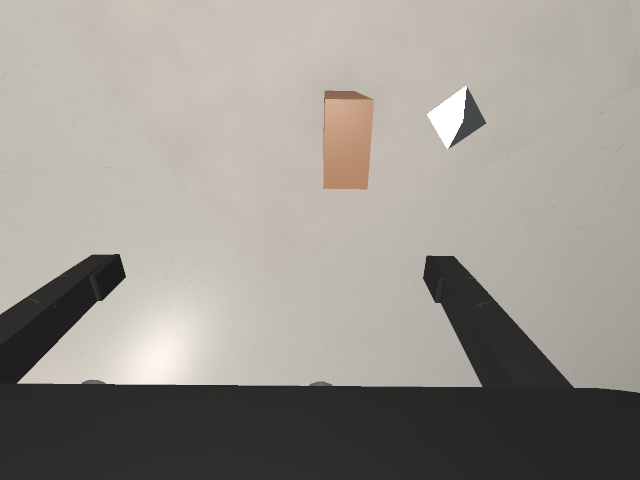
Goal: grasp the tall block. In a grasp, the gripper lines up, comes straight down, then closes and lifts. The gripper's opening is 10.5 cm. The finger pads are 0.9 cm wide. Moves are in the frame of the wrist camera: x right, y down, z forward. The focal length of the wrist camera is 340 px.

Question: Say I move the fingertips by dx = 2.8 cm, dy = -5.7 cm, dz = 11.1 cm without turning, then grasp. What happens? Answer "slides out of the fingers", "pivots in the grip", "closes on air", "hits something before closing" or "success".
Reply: success

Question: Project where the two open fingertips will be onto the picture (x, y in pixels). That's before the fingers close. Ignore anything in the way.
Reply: (259, 168) and (414, 168)
